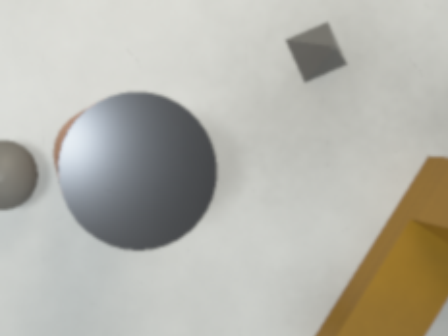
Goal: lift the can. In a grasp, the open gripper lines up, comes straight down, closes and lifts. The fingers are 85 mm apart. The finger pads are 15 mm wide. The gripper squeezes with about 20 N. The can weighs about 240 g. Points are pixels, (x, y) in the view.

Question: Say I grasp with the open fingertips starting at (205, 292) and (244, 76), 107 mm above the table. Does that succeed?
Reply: No.
